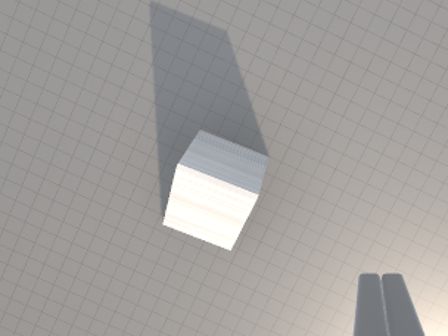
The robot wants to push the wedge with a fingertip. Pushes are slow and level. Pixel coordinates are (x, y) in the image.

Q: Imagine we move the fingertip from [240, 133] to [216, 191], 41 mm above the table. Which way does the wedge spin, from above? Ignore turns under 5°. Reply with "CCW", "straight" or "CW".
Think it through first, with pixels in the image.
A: In the image, it goes mostly down.
The center of mass is at [215, 188]. Projected to the push's height, it's at [206, 210].
The push's line passes through the center of mass.
Pushing down, through the center of mass, slides it with almost no turn.
Answer: straight
